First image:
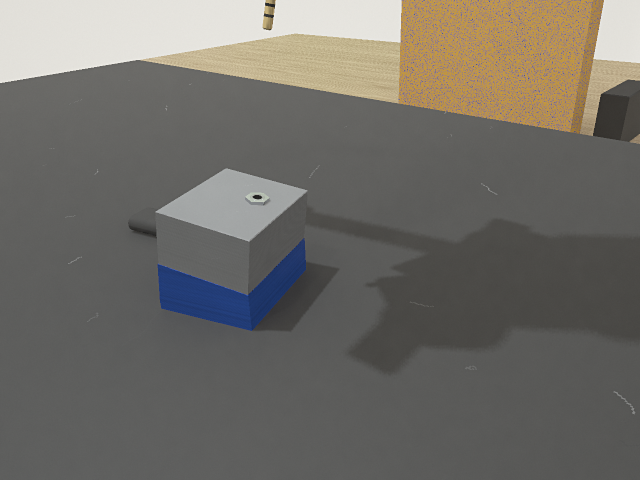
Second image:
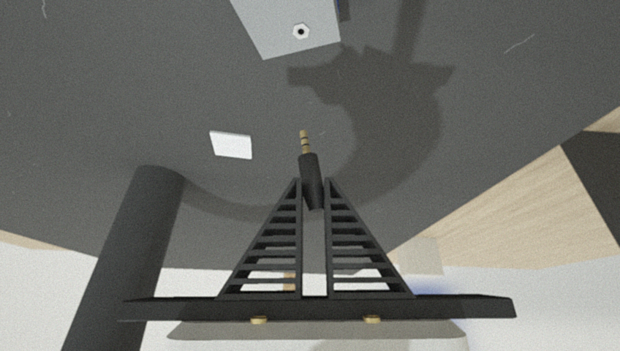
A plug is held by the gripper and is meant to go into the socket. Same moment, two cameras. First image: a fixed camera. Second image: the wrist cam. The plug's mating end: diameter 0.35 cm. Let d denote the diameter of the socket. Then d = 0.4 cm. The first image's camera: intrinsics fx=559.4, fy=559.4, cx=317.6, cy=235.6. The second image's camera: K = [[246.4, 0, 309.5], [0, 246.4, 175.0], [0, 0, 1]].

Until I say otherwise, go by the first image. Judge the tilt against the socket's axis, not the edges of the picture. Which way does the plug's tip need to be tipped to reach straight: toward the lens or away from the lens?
Away from the lens, by 7°.
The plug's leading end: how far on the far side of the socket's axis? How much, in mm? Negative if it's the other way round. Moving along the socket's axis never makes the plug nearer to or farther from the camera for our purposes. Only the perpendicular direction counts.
0.8
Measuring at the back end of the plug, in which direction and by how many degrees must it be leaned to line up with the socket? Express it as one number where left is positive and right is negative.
+5°
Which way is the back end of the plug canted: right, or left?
It's canted right.
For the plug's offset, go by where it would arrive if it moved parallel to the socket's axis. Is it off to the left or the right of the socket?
right
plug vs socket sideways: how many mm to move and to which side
1.0 mm, left
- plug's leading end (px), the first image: [267, 29]
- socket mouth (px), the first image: [257, 197]
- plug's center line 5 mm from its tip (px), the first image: [268, 14]
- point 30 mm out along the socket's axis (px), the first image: [260, 126]
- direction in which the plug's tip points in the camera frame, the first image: [-0.17, 0.91, 0.38]
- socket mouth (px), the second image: [300, 31]
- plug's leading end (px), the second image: [303, 131]
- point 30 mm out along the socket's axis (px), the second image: [300, 72]
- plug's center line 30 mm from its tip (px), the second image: [313, 190]
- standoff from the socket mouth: 65.5 mm
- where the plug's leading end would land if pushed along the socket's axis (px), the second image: [303, 32]
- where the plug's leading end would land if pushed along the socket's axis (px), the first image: [259, 196]
